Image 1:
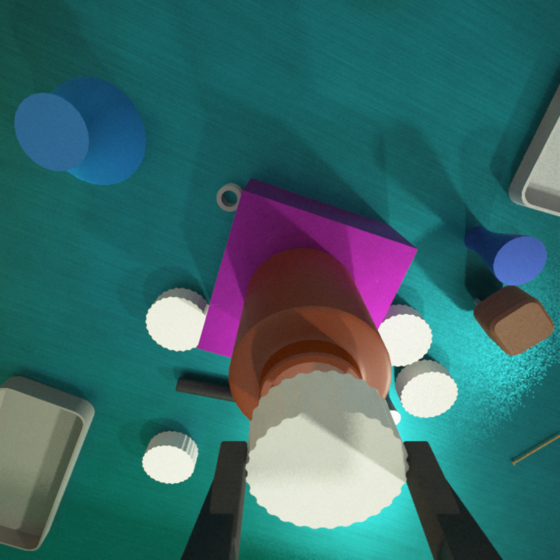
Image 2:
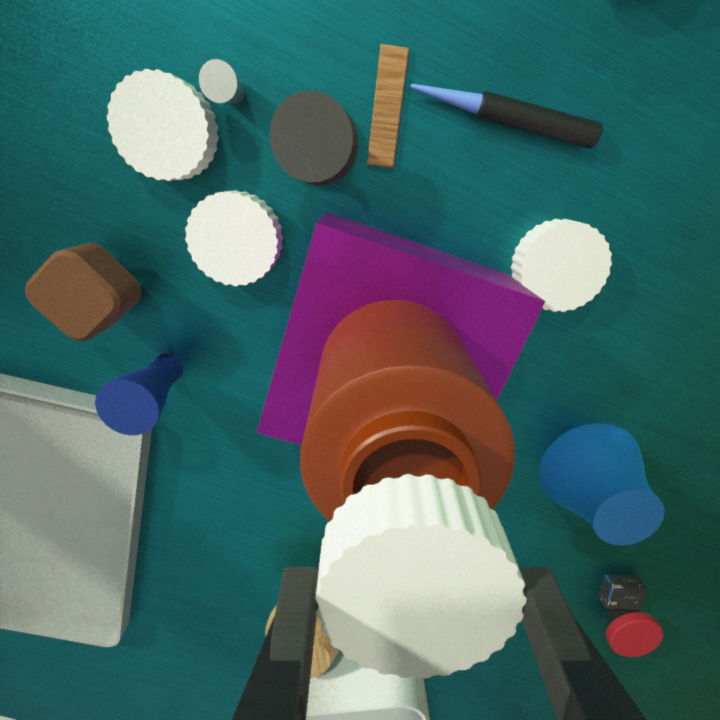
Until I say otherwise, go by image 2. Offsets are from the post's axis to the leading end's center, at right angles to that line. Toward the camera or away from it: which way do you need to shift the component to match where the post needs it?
Toward
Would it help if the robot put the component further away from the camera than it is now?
No
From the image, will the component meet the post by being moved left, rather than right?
No
